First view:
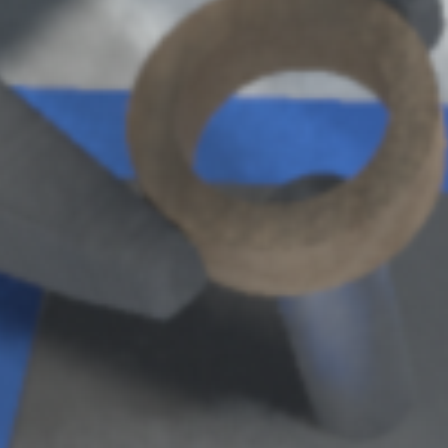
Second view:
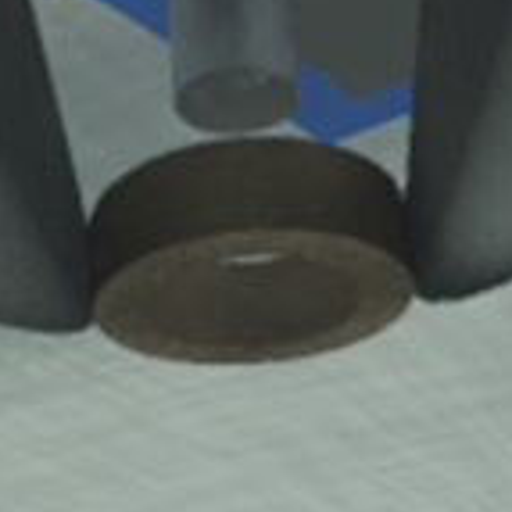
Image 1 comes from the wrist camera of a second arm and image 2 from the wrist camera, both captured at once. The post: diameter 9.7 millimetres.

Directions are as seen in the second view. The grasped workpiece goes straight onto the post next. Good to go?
Yes. It's lined up and straight, so slide it straight on.
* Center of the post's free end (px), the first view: (316, 225)
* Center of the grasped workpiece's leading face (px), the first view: (296, 158)
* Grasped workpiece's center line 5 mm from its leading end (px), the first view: (288, 127)
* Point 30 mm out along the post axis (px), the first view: (263, 29)
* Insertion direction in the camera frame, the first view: [-0.01, 0.57, 0.82]
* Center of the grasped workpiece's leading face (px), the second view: (246, 215)
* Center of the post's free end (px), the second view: (237, 101)
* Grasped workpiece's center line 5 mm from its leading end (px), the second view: (251, 272)
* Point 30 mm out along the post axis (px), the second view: (266, 452)
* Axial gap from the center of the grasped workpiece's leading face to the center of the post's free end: 11 mm
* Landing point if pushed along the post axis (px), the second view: (237, 99)
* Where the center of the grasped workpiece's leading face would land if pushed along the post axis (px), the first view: (314, 223)
